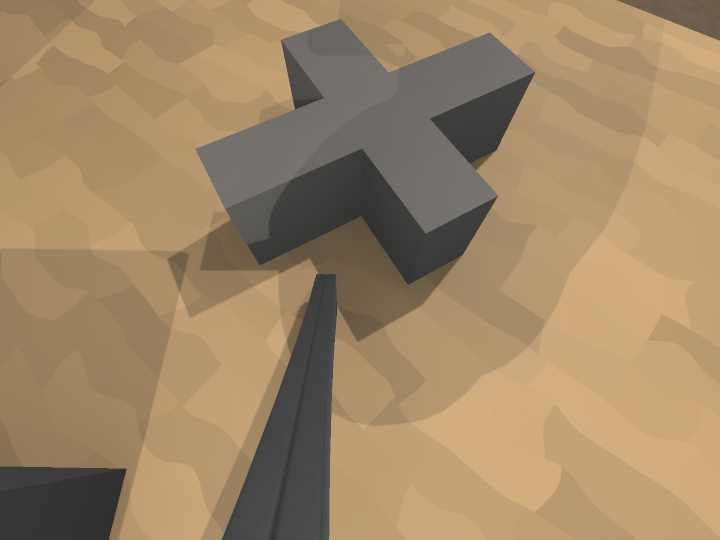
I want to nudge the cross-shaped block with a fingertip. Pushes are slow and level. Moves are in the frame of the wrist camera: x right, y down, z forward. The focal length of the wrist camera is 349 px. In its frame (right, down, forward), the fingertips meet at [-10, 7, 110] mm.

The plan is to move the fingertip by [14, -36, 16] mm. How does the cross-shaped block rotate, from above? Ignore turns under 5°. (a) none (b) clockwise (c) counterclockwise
a

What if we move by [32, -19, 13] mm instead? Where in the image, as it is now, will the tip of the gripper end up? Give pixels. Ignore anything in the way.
[422, 236]

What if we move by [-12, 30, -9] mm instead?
[284, 396]

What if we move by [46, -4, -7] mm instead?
[481, 277]

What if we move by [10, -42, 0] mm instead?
[358, 158]

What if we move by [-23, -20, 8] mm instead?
[263, 229]
